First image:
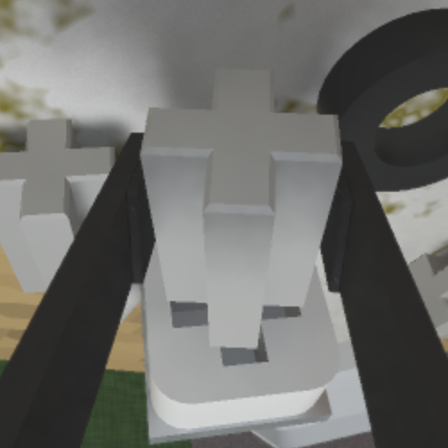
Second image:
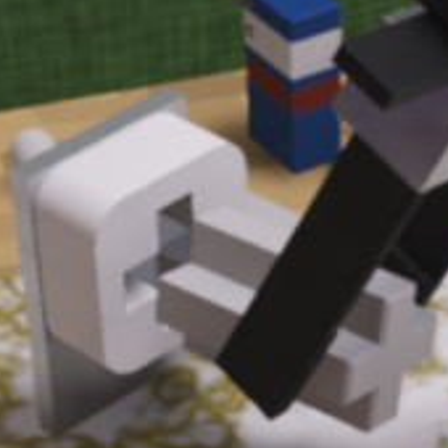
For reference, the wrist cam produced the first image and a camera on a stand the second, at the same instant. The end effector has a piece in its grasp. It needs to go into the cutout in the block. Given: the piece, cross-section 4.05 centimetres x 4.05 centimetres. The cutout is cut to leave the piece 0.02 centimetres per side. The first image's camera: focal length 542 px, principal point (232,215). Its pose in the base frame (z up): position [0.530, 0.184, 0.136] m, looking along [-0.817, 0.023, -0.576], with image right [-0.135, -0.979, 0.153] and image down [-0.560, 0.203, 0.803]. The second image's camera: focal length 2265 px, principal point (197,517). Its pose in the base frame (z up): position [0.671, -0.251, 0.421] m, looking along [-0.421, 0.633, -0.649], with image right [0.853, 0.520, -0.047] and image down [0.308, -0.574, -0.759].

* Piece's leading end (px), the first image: (235,285)
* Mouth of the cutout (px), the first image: (235,302)
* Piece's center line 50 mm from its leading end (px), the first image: (240,183)
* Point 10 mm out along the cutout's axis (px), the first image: (239,286)
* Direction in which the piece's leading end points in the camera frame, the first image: [-0.02, 0.58, 0.81]
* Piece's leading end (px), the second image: (200,276)
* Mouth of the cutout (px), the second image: (178,262)
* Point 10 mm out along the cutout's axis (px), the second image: (202,275)
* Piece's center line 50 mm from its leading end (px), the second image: (342,338)
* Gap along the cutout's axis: 8.5 mm
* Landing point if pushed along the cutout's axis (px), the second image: (179,265)
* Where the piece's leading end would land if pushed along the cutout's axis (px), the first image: (232,298)

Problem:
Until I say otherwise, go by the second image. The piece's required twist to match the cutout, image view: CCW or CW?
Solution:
CCW

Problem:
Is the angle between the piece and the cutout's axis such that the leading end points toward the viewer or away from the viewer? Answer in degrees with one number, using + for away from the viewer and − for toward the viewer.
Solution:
-4.0

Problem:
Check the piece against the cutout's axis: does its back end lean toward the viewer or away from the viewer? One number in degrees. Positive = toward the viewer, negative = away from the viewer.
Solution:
-4.0

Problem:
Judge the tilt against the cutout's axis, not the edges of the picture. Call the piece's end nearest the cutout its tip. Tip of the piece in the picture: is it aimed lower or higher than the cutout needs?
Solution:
lower

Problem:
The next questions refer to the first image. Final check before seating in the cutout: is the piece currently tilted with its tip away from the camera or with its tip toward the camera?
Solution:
It is tilted with its tip 2.3° away from the camera.

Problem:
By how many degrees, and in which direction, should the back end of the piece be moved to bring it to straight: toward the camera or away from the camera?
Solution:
2.3°, away from the camera
